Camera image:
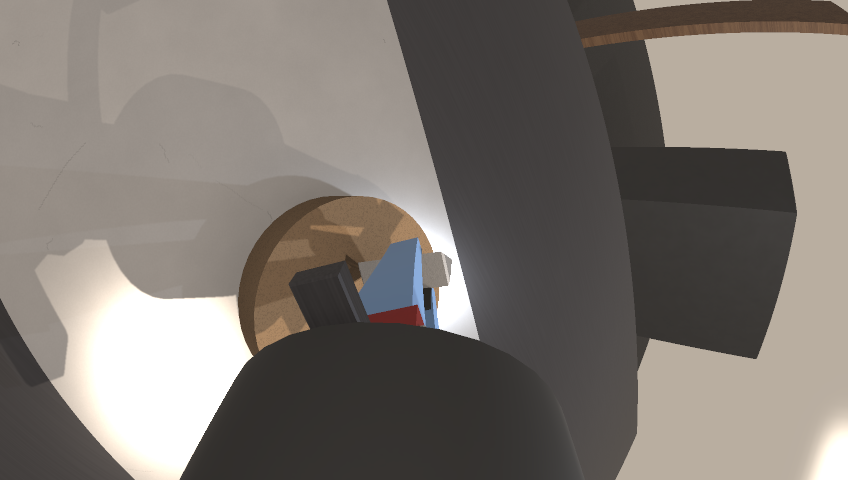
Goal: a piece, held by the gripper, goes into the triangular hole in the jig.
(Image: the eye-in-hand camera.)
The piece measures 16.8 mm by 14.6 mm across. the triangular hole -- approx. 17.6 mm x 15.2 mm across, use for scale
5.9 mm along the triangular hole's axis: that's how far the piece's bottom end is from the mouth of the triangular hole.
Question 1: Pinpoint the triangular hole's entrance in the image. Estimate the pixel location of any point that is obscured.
(353,271)

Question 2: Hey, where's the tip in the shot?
(364,275)

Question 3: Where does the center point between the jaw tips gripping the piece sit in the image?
(413,267)

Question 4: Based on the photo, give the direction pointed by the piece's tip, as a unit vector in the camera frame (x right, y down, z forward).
[-0.95, 0.14, 0.29]

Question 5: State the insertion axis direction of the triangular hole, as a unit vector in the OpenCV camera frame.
[-0.69, -0.10, 0.71]

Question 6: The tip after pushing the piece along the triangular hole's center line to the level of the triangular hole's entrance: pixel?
(358,273)

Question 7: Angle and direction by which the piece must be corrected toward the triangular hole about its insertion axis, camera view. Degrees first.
20° clockwise

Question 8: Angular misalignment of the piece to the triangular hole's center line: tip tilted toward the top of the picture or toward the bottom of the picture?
Down

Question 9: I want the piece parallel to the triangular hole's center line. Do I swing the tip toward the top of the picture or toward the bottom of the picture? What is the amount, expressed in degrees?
21° up

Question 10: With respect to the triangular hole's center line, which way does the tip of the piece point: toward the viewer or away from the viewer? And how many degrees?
24° toward

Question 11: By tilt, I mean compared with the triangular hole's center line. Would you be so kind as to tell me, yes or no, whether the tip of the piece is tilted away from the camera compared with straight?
No

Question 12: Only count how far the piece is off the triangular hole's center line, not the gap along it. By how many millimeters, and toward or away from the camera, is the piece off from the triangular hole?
3.3 mm away from the camera.
